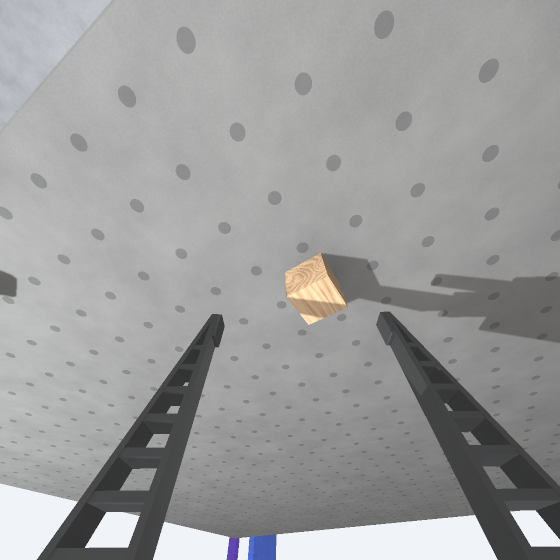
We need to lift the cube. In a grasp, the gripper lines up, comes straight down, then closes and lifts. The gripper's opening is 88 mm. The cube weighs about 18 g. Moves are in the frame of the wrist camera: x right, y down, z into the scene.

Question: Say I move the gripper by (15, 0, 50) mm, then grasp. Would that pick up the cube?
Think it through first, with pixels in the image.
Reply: Open fingertips: (258, 308) and (368, 307)
Their height above the table: 13 mm
Way in: clear.
The fingers overlap it by 18 mm from their tips.
They meet a corner or a slope.
That's too steep for friction to hold.
Answer: No

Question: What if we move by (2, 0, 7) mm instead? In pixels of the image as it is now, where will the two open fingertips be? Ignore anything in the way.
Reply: (230, 318) and (375, 316)

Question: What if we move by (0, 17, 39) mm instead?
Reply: (237, 332) and (354, 331)
